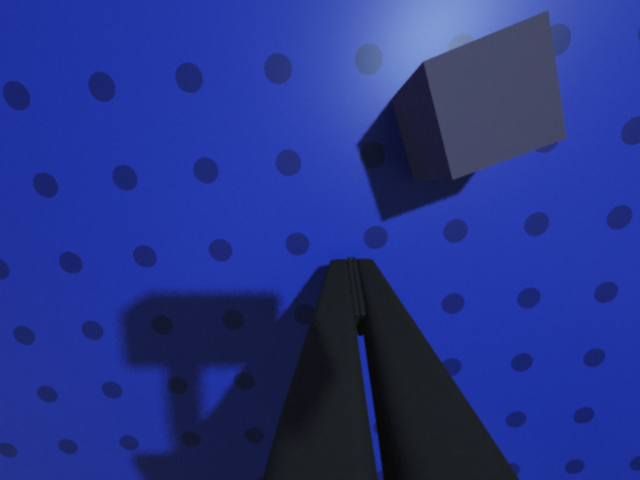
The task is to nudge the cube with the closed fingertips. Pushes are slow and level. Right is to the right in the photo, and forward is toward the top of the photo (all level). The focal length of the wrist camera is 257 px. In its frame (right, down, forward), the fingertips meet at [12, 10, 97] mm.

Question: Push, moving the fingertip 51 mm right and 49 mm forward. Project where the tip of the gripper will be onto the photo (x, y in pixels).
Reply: [509, 129]

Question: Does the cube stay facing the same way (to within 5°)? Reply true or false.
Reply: false

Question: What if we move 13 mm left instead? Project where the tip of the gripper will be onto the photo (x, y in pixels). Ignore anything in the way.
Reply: [317, 267]

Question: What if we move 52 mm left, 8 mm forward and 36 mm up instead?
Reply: [148, 285]

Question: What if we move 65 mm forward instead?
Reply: [356, 74]

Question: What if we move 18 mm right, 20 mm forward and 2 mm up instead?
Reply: [405, 216]
